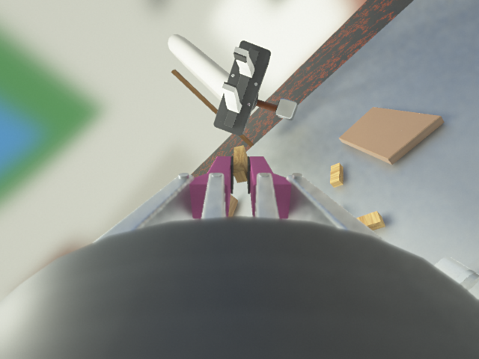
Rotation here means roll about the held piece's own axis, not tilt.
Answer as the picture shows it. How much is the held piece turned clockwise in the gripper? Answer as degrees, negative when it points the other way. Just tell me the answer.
-16

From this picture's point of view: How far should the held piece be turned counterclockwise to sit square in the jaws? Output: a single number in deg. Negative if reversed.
-16

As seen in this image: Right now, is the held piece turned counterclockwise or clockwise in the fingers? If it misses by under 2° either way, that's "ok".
counterclockwise
